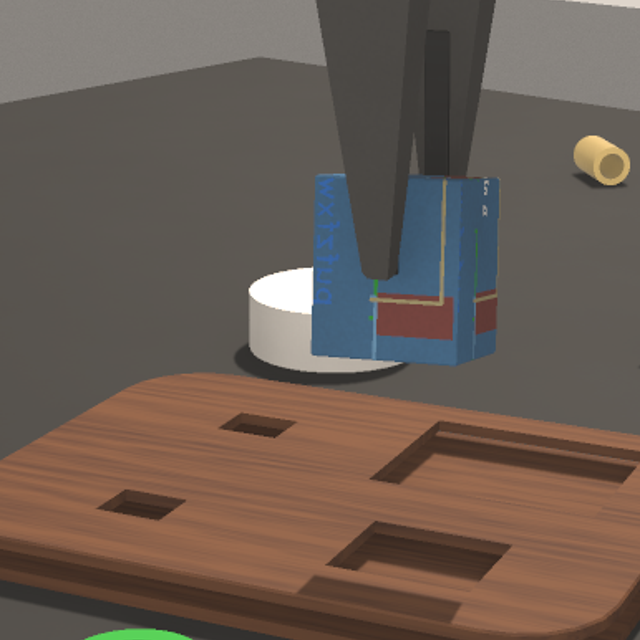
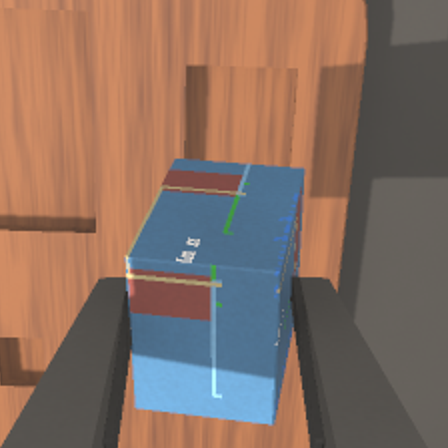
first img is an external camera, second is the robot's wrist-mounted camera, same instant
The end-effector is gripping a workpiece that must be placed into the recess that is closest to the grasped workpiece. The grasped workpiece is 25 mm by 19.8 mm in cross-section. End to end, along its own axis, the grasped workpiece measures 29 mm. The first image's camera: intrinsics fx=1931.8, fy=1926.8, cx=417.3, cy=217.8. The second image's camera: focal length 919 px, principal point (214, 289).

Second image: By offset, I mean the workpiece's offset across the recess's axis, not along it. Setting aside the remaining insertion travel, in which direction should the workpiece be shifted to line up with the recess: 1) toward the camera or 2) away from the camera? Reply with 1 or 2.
1

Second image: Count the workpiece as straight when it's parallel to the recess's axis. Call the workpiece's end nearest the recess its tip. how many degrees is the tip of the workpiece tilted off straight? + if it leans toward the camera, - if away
+2°

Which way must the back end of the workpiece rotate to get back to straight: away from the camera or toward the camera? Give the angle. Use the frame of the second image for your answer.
Toward the camera, 2°

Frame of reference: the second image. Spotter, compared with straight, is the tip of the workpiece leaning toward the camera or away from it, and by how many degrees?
Toward the camera, 2°

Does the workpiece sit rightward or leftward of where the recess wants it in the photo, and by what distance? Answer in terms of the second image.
Leftward, 1 mm

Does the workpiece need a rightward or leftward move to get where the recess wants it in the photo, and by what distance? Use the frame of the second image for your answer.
Rightward, 1 mm

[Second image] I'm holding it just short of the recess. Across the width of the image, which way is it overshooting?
To the left.

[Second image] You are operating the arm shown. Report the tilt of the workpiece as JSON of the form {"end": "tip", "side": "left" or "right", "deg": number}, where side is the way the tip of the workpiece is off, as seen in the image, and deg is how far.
{"end": "tip", "side": "right", "deg": 11}

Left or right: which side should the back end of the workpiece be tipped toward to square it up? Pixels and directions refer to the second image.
Right

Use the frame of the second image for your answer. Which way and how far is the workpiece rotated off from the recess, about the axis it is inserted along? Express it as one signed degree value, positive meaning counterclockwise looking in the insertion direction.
+2°

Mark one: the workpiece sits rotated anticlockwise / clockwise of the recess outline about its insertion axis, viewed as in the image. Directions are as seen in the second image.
anticlockwise
